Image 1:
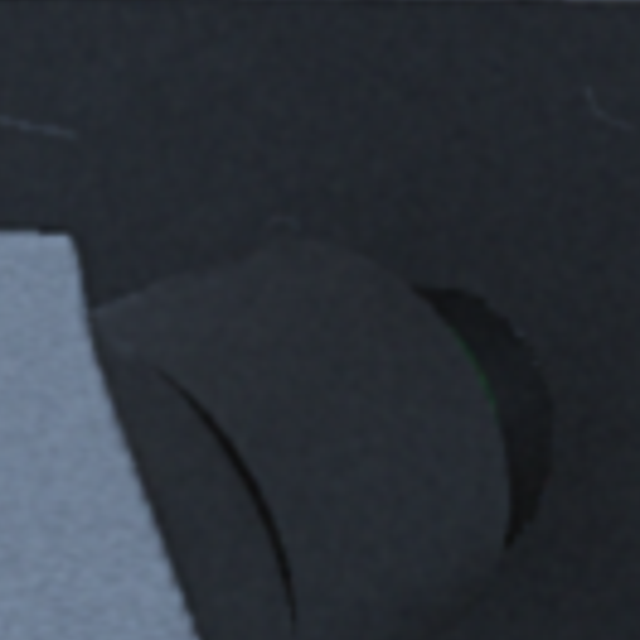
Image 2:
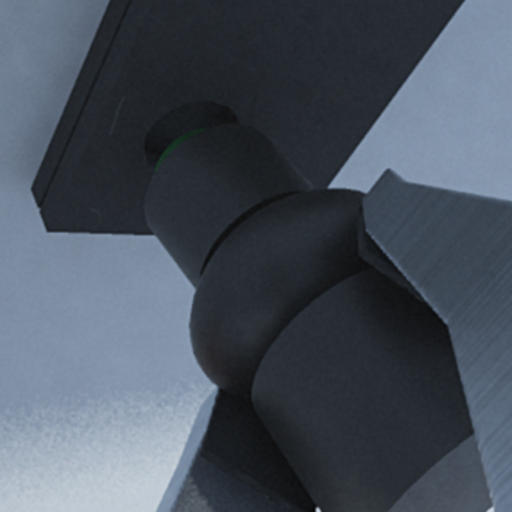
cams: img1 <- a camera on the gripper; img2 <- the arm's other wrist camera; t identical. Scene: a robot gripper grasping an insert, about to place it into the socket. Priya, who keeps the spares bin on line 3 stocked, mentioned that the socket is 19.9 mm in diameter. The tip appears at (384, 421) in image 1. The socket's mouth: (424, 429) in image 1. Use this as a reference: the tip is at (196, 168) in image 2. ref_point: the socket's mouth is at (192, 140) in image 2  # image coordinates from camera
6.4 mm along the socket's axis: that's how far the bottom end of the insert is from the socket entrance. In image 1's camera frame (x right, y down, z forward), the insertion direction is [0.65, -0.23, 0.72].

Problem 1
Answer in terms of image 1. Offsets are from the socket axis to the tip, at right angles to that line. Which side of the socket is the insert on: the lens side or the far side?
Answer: the lens side

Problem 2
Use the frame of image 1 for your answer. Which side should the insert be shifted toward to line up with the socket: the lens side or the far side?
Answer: the far side

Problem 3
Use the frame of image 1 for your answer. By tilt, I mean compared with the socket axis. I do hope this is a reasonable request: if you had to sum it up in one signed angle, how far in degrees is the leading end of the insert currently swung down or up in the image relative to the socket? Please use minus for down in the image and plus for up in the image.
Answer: +9°

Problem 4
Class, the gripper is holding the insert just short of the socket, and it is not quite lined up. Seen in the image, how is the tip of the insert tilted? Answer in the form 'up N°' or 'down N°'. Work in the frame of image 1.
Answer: up 9°

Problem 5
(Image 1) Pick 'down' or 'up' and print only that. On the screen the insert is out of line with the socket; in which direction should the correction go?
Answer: down

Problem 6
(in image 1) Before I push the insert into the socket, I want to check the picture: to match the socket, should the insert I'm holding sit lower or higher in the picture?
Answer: lower

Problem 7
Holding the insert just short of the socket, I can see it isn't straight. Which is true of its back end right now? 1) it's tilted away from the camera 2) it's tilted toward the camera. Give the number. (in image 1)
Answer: 1

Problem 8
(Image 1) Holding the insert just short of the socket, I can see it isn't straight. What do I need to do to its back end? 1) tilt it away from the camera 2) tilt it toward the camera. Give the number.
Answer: 2
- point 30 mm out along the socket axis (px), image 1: (157, 498)
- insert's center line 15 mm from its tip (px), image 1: (242, 494)
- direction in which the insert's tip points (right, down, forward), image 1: [0.69, -0.39, 0.61]
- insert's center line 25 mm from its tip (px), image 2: (261, 246)
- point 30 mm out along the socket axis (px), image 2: (249, 253)
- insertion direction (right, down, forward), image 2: [-0.43, -0.80, 0.42]
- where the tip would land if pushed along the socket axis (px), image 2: (184, 145)
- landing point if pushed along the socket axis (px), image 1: (436, 408)
